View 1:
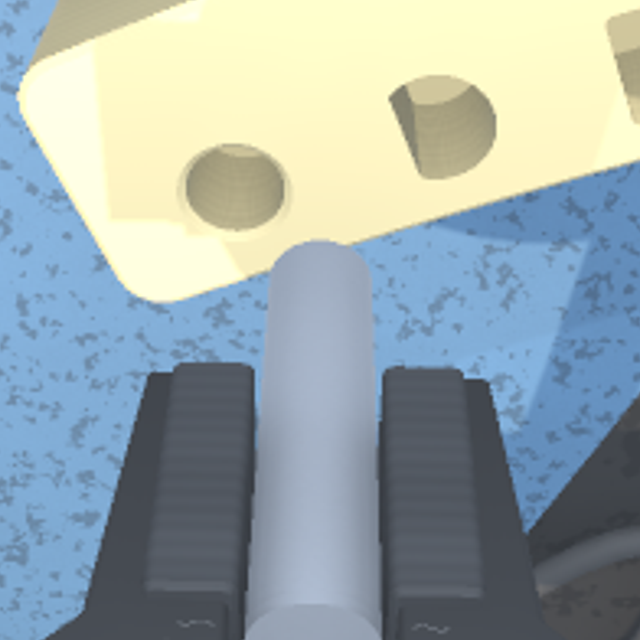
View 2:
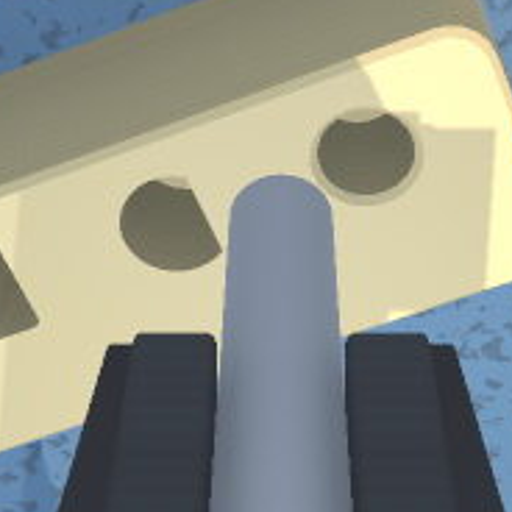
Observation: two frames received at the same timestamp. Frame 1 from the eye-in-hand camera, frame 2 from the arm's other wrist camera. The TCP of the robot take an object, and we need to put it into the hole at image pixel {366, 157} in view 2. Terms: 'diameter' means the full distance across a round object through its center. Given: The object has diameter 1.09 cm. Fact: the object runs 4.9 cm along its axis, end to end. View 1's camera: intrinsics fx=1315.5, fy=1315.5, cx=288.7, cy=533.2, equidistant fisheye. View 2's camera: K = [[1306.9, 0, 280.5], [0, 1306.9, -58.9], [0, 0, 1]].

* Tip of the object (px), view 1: x=320, y=282
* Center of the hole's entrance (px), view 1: x=234, y=193
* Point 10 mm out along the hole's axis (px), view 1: x=228, y=241
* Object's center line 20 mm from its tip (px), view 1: x=318, y=405
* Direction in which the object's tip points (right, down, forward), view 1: [0.03, -0.72, 0.69]
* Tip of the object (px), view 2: x=280, y=219
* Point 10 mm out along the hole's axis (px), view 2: x=372, y=204
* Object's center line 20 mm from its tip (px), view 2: x=280, y=342
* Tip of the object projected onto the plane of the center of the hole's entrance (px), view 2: x=281, y=145
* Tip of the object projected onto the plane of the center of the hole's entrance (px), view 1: x=321, y=206
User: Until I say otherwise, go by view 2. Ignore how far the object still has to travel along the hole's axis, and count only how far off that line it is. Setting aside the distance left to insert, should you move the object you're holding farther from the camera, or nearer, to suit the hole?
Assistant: Farther
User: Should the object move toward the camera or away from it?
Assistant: away
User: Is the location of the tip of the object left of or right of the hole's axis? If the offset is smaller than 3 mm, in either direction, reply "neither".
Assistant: Left
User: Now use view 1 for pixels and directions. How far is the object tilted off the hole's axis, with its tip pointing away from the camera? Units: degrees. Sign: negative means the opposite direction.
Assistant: 0.0
